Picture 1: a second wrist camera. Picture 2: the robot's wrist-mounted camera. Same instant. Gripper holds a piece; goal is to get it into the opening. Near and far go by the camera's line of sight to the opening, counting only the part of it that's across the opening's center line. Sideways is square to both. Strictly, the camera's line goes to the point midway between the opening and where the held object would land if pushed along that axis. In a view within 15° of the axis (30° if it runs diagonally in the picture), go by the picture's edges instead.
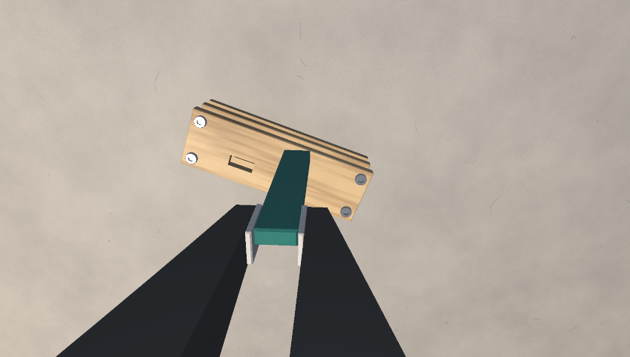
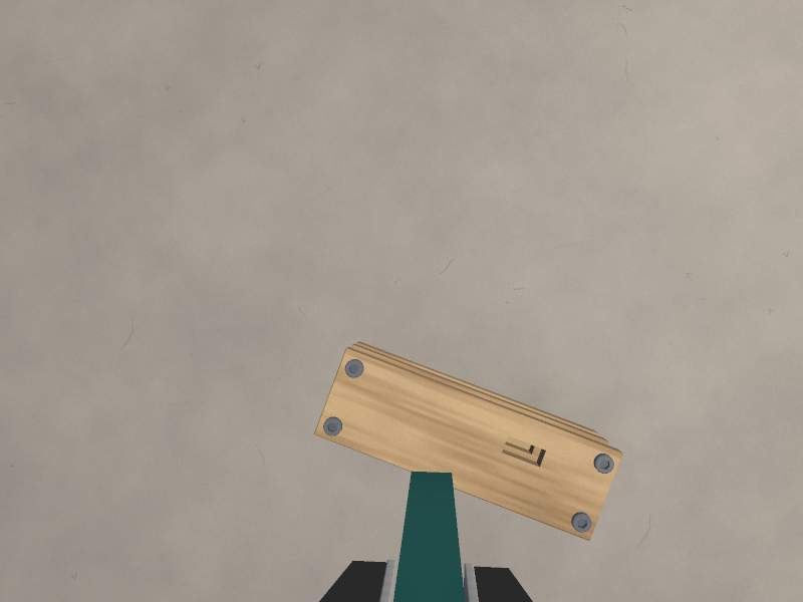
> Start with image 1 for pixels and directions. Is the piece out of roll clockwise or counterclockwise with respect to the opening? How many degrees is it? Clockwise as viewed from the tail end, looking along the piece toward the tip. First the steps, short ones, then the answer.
Across its tip, its midline runs from (285, 154) to (308, 155)
Matched to the opening, that would run from (286, 151) to (308, 159)
So it's rolled about 19° counterclockwise
=> 19° counterclockwise
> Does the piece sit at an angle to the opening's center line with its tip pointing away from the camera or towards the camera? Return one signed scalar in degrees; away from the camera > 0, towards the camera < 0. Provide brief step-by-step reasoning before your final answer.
Tip at (297, 155)
50 mm back along its center line: (287, 194)
If it were straight, that would be at (287, 194)
The difference has a component of 0.0 px towards the camera
At about 2.34 px/mm, that's 0.0 / 2.34 = 0.0 mm
Its tail end leans asin(0.0 / 50) = 0° that way
=> 0
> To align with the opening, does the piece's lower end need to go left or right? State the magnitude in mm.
24.9 mm left
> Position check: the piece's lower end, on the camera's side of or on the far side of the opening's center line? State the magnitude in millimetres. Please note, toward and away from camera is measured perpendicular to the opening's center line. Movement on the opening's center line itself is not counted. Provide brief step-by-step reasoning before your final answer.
Image 1: tip at (297, 155), opening at (241, 164)
Image 2: tip at (431, 479), opening at (523, 451)
Let g be the gap along the axis, d the offset away from image 1's camera, and s the offset to the right in image 1
s ≈ 24.9 mm
In image 1 it looks -20.4 mm out along the axis: 0.4 g + 0.9 d - 0.15 s = -20.4
In image 2 it looks -7.0 mm out along the axis: 0.33 g - 0.49 d - 0.81 s = -7.0
Solving: g = 7.5 mm, d = -21.8 mm
=> 21.8 mm to the camera's side
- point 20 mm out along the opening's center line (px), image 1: (231, 177)
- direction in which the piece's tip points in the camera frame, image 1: [0.03, -0.37, 0.93]
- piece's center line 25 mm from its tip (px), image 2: (430, 511)
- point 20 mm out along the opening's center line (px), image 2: (535, 471)
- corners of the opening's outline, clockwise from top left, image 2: (508, 436), (546, 450), (539, 467), (501, 452)
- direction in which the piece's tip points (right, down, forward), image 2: [0.04, 0.00, 1.00]
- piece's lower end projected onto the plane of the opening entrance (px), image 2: (431, 472)
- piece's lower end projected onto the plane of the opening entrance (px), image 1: (298, 151)
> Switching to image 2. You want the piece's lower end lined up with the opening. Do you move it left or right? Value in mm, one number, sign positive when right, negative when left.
+33.1
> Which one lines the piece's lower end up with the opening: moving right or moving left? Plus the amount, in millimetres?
33.1 mm right
